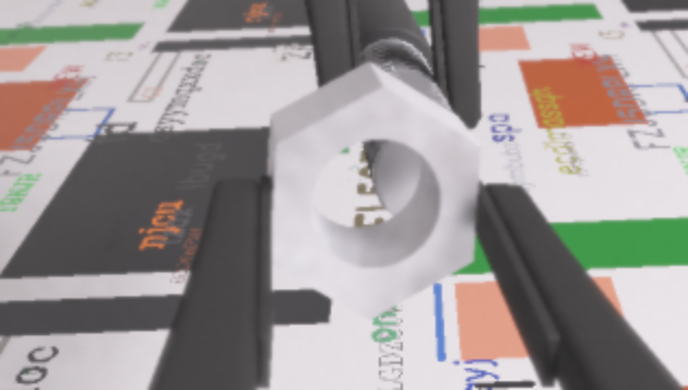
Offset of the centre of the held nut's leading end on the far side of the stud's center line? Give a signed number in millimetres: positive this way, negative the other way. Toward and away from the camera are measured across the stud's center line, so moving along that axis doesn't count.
-7.9
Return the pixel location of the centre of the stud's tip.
[425, 175]
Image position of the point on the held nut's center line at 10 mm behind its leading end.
[372, 193]
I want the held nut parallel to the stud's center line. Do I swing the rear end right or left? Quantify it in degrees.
3° left
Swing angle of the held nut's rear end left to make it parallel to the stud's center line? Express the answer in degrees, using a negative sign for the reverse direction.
3
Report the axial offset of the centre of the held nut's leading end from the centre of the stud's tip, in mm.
9.9
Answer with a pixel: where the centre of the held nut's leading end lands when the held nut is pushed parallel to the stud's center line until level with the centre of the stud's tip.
[356, 143]
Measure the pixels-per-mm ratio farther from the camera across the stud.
6.5
